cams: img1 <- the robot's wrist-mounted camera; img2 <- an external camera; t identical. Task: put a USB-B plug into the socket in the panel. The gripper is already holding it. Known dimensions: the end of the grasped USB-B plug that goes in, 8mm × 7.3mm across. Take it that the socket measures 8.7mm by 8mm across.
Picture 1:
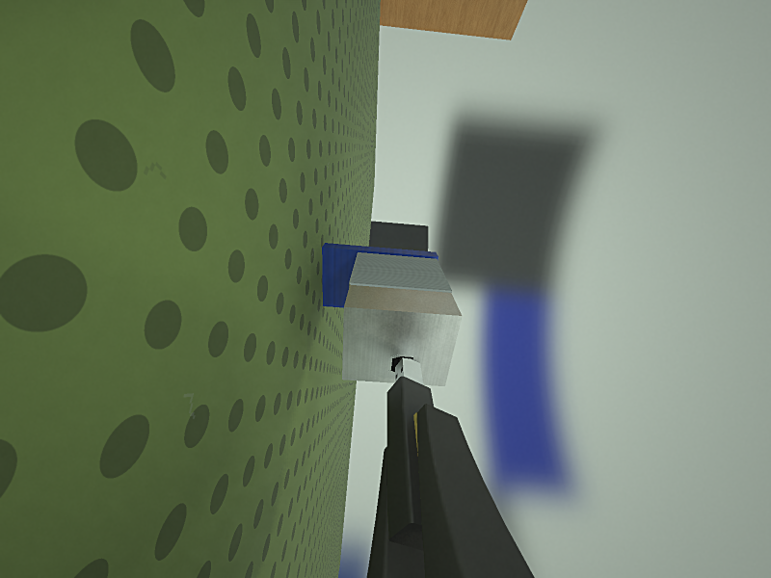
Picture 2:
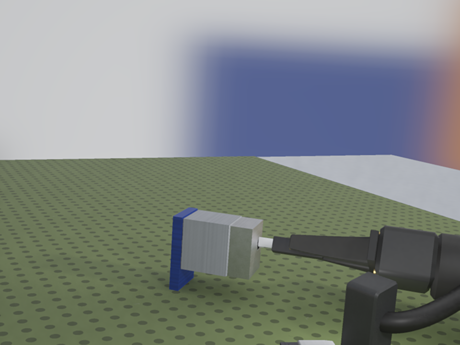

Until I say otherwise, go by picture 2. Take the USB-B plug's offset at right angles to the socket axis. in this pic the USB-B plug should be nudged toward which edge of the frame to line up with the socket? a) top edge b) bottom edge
b
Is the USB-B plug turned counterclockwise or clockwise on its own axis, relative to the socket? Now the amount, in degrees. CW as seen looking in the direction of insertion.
Clockwise, 26°
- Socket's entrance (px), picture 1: (401, 365)
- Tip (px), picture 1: (406, 366)
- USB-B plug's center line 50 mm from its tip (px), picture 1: (420, 518)
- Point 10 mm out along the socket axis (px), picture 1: (403, 384)
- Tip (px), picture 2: (259, 242)
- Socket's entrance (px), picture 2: (258, 244)
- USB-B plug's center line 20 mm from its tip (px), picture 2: (282, 245)
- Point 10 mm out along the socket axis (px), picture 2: (270, 246)
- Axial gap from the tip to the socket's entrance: 0 mm
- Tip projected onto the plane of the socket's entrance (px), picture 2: (258, 242)
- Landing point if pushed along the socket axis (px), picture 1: (406, 365)
